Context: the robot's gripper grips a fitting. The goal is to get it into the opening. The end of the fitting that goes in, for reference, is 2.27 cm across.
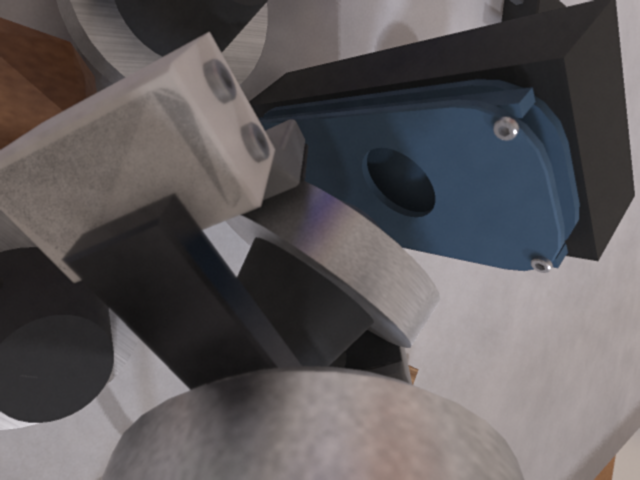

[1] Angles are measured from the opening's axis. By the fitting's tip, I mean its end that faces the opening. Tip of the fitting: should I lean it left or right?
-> Right.
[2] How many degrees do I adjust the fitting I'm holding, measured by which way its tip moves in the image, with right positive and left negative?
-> 7°
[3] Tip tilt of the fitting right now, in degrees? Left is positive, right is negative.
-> +7°
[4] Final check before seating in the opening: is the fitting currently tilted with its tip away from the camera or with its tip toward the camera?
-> It is tilted with its tip 12° toward the camera.
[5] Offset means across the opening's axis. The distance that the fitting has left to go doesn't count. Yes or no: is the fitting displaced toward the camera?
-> No
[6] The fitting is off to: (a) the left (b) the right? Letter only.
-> a
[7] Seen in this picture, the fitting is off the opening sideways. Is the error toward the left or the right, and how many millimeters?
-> Toward the left, 1.5 mm
